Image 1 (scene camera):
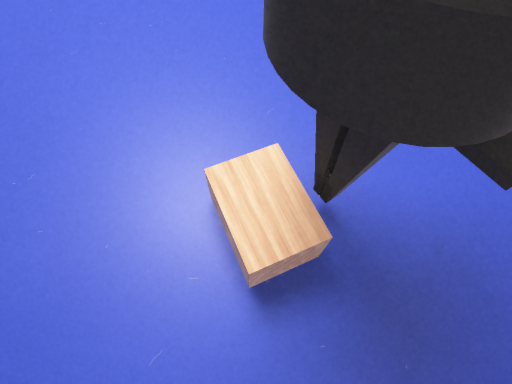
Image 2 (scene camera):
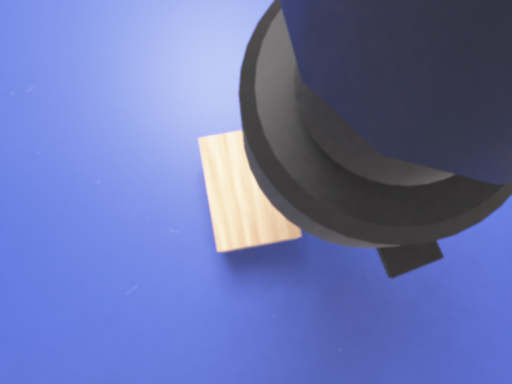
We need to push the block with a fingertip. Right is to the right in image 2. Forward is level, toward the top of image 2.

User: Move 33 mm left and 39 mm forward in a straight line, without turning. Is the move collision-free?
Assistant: No
